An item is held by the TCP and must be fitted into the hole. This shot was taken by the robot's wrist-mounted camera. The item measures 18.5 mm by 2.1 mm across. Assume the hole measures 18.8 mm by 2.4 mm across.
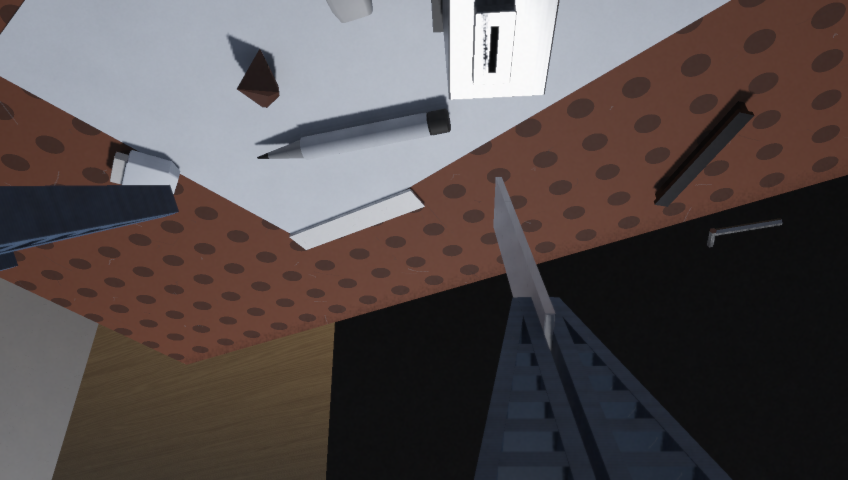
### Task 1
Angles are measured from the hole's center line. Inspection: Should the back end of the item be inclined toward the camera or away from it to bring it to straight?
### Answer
The back end should be inclined 32° away from the camera.

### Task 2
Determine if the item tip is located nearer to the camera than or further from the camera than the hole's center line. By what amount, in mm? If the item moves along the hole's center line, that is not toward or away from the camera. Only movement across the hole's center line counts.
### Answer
Further, 37.3 mm

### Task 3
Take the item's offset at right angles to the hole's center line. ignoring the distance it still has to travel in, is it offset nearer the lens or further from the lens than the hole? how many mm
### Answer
further from the lens, 37.3 mm

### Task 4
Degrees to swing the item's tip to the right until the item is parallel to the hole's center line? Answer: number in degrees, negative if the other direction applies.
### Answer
+4

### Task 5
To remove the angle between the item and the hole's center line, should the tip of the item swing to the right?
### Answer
Yes

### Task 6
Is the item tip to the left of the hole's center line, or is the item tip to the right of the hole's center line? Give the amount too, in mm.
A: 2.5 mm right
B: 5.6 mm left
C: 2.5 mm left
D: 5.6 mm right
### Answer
B

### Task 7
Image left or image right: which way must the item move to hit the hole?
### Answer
Image right
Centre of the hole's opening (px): (493, 50)
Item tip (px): (497, 202)
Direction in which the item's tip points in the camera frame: [0.00, -0.39, 0.92]
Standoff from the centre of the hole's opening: 34.7 mm
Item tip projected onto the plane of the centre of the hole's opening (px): (488, 131)
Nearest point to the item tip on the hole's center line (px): (504, 124)
